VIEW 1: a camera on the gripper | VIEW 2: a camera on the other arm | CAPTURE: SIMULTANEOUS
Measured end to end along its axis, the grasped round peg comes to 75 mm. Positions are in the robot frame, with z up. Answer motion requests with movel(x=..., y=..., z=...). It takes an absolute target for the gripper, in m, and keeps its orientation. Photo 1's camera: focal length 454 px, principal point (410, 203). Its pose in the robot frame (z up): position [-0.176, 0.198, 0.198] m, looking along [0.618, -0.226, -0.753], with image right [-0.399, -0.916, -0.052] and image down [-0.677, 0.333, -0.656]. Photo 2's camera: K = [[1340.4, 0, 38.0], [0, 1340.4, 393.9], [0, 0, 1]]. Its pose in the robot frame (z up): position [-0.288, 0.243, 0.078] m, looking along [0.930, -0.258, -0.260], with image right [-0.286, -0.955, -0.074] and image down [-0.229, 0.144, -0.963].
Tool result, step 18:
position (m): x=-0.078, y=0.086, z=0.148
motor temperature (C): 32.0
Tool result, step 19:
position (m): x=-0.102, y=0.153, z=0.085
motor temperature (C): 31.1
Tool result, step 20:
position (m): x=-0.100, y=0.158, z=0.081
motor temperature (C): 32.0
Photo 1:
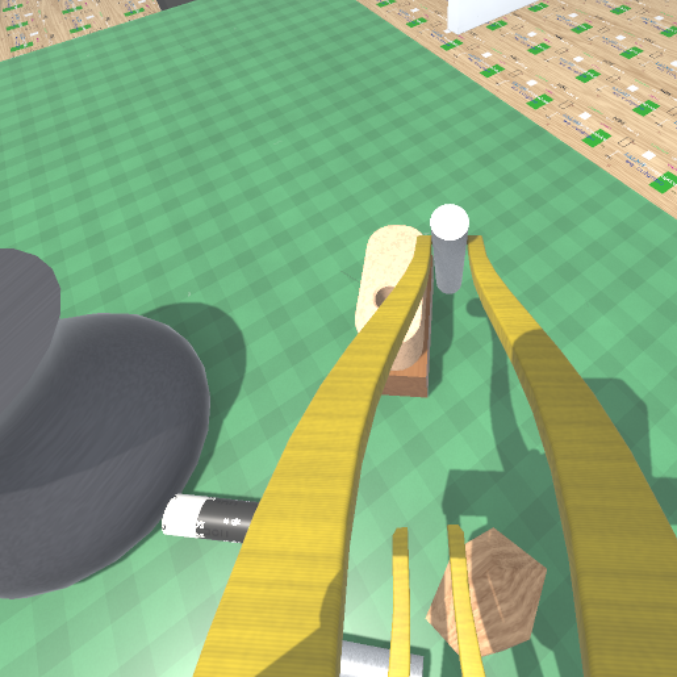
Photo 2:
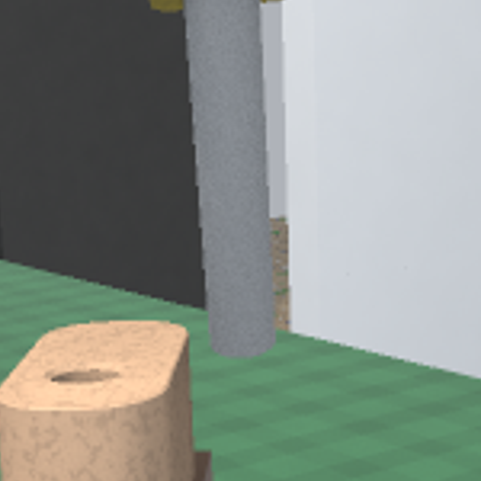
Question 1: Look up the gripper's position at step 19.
x=-0.102, y=0.153, z=0.085

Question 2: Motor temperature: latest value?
32.0 C
